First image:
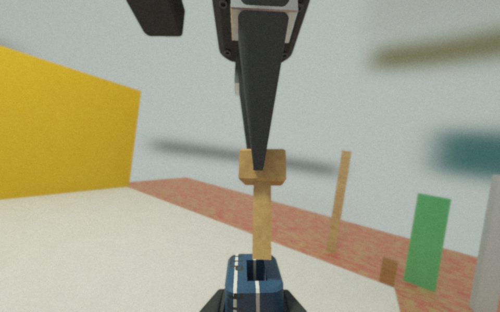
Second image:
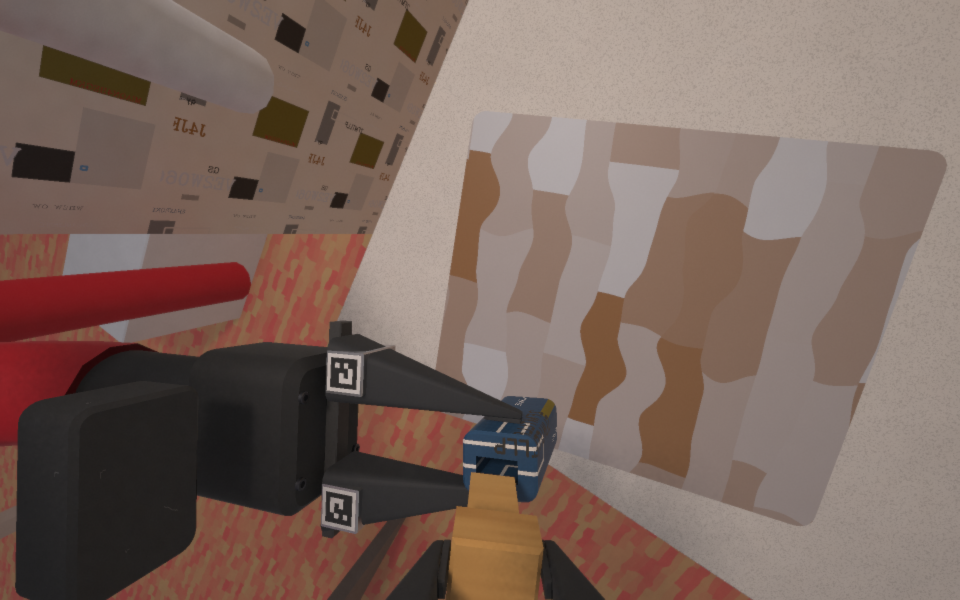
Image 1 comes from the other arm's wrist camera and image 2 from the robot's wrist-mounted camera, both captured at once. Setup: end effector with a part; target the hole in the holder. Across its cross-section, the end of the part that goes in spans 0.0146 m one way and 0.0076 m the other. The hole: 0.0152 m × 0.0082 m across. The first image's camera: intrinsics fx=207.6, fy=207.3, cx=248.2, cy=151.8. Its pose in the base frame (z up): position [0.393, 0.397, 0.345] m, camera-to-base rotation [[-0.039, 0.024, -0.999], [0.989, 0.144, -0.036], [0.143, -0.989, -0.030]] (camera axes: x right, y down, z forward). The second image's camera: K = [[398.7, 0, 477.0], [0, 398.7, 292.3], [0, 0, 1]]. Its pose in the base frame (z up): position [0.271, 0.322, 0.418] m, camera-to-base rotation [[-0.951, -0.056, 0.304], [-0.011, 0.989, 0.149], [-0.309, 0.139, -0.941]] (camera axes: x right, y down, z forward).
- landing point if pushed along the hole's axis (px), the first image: (262, 269)

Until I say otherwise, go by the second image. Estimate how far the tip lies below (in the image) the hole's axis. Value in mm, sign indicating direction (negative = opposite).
3

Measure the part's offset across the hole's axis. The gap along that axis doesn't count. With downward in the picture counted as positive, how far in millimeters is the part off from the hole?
+3 mm
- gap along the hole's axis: 6 mm
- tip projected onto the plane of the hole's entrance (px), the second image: (496, 477)
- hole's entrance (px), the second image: (496, 470)

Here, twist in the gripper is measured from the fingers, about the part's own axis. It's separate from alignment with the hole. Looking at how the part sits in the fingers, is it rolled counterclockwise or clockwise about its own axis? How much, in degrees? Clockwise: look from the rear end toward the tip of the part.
clockwise, 7.2 degrees
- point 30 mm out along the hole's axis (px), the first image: (256, 201)
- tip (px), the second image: (491, 485)
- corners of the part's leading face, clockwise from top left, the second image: (471, 472), (514, 477), (512, 499), (468, 494)
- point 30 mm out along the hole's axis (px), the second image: (467, 514)

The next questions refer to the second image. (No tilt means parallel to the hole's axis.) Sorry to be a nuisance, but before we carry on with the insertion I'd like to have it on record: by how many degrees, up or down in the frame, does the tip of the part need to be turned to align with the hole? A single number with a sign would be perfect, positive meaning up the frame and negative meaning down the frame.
-1.8°

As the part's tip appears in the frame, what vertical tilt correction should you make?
Tip tilted down
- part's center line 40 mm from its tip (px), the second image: (492, 572)

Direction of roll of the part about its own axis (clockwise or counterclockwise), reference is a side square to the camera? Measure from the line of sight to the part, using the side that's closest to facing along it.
clockwise

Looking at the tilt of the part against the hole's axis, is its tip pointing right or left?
left

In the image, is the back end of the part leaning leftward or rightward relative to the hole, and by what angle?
Rightward, 16.7°
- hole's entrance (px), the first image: (256, 269)
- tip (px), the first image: (262, 255)

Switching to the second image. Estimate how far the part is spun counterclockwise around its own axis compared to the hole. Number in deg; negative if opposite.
-7.0
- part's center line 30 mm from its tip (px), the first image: (262, 186)
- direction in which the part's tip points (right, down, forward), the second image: [0.03, -0.02, 1.00]
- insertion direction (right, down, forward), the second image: [0.32, 0.01, 0.95]
